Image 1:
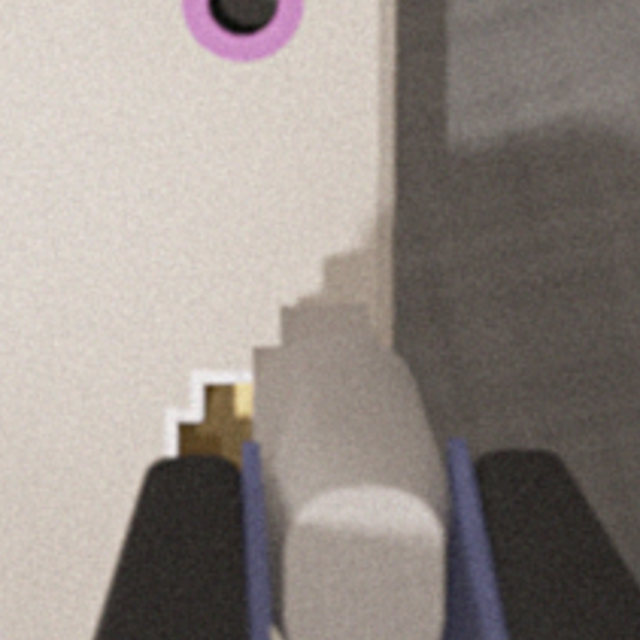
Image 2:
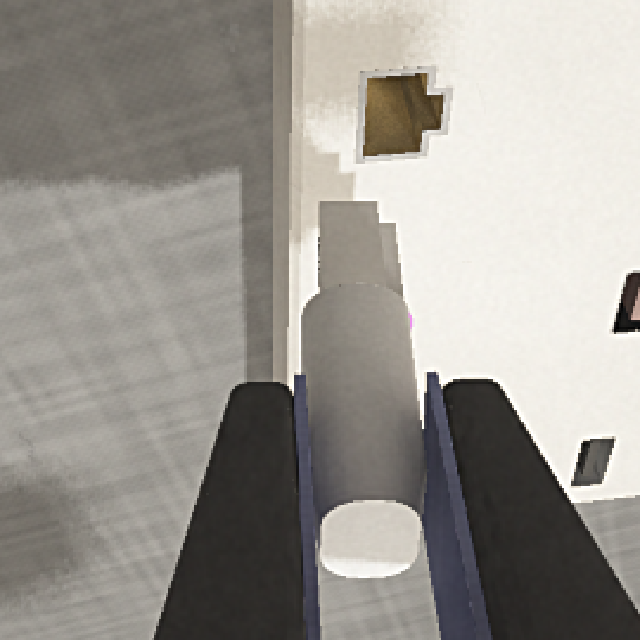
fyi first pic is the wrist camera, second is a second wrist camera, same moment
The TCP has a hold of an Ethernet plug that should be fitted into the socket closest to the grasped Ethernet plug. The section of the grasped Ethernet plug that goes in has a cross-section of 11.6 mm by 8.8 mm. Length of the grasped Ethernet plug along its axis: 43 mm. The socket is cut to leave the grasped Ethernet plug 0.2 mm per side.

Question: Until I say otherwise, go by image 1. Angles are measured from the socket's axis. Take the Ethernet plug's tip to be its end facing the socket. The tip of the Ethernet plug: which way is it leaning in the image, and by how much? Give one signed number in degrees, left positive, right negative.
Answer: 7°
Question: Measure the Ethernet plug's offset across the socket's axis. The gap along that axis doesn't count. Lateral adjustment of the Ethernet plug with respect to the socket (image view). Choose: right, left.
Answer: Left
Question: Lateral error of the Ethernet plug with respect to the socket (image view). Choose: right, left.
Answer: Right
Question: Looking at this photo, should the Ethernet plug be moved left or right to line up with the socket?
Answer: It should be moved left.
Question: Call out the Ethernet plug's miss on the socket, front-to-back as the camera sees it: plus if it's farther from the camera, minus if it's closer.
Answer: -10.7 mm
